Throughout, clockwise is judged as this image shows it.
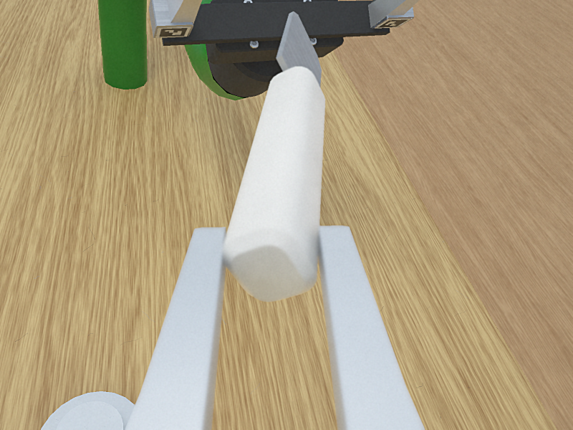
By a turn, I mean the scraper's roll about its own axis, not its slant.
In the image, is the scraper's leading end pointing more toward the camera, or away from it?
Away
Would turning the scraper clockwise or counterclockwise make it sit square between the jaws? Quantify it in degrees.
27.9° clockwise
